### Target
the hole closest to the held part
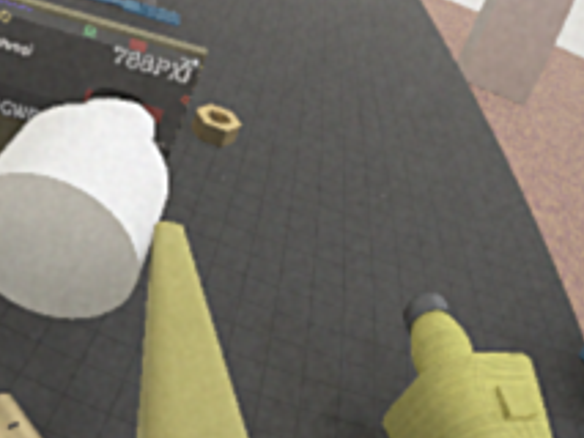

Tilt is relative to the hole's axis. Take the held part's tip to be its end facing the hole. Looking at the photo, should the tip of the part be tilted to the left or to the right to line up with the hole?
To the left.
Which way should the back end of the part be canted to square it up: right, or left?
It should be canted right.
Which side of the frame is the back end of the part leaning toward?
Left
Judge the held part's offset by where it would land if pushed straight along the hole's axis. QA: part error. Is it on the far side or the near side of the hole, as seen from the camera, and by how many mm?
Near side, 4.7 mm
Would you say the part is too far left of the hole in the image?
No
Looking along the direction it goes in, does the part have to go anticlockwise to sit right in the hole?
No
